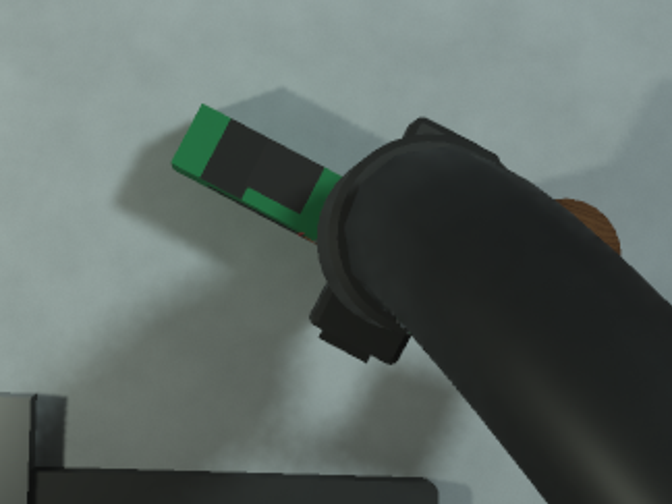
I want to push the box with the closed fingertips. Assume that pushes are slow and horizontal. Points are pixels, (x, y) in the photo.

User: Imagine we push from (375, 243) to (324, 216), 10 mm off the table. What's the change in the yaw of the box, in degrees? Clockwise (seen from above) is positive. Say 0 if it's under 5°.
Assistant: 0
